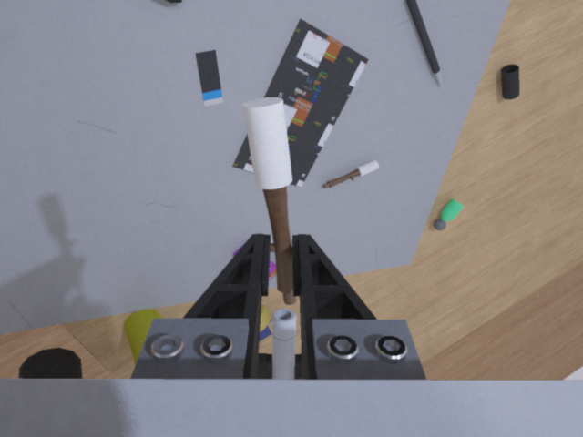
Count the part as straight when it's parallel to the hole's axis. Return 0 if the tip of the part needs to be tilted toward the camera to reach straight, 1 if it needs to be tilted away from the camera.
0
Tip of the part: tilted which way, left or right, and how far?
7° to the right
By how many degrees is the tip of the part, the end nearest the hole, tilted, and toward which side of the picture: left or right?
7° to the right
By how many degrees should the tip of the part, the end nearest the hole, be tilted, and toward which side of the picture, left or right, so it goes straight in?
7° to the left
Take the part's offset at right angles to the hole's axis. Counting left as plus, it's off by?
-1.7 mm
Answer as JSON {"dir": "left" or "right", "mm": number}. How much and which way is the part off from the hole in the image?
{"dir": "right", "mm": 1.7}
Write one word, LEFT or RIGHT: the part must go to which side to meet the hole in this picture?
LEFT
